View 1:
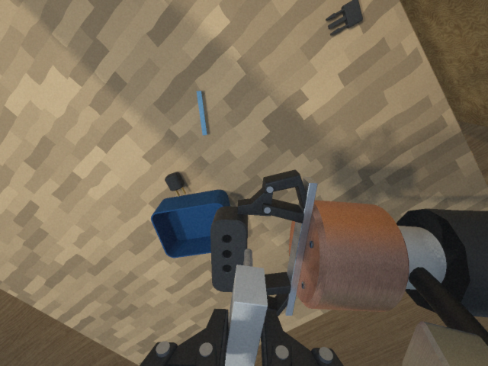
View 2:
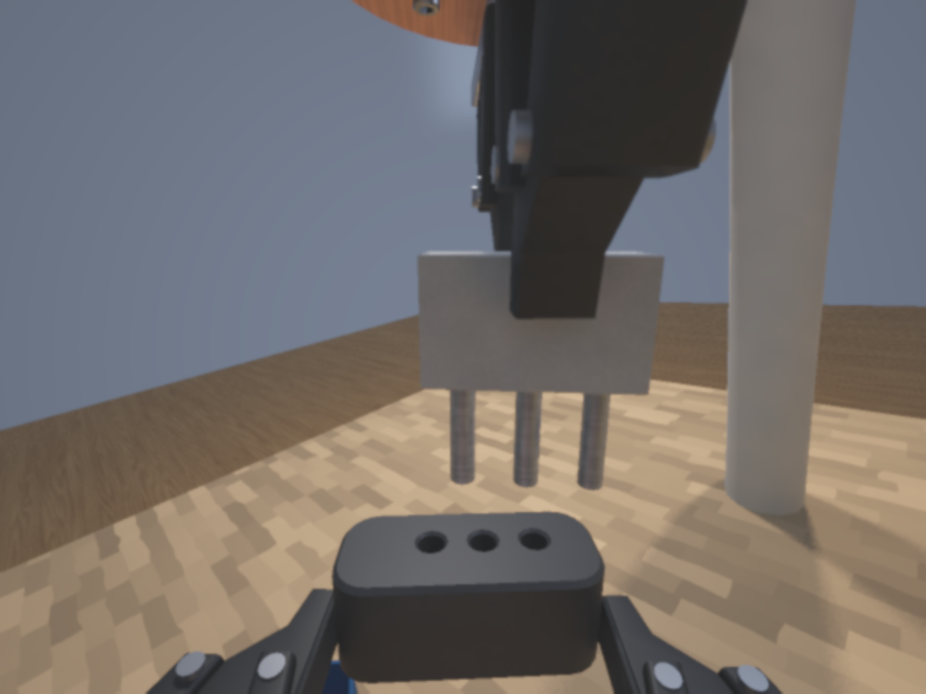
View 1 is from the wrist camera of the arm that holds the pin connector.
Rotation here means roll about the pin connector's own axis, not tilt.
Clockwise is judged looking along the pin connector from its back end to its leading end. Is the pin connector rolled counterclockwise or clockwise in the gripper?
Clockwise
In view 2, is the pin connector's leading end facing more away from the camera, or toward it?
Away
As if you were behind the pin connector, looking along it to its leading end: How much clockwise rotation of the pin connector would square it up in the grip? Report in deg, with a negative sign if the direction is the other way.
-7.1
